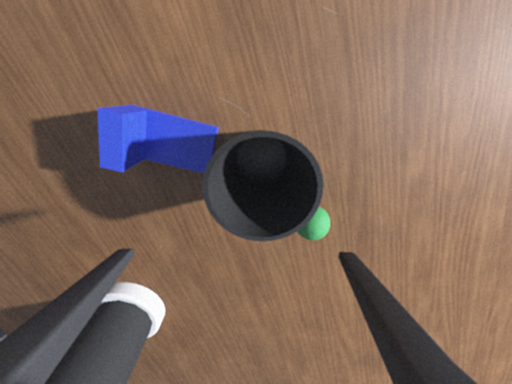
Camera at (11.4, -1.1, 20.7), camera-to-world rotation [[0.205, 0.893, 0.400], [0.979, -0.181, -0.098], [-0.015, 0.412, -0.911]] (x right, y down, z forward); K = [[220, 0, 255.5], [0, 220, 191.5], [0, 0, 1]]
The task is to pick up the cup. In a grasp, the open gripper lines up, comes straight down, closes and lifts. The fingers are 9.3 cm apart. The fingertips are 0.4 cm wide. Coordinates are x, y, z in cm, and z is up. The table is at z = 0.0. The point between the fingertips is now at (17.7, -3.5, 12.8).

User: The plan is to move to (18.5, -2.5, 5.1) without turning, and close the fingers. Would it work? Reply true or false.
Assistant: true
